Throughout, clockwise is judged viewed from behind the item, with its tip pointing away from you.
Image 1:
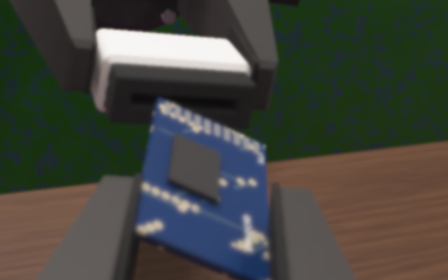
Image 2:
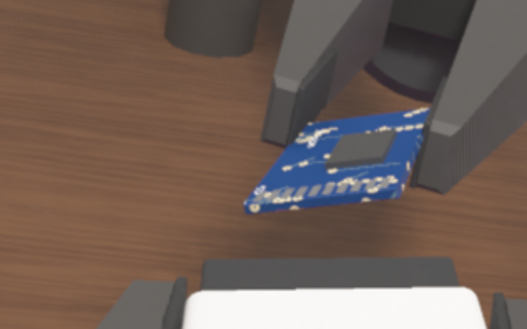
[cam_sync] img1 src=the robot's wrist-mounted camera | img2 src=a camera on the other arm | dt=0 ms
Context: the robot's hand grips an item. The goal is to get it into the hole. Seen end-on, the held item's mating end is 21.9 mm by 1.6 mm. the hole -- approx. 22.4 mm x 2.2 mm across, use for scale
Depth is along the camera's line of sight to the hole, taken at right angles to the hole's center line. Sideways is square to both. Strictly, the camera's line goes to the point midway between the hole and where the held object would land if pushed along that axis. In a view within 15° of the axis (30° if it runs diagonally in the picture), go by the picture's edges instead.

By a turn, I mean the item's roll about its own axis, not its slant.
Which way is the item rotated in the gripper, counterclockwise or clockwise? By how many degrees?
clockwise, 24°
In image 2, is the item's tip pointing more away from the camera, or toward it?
toward
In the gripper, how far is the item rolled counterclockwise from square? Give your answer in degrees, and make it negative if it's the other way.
-24
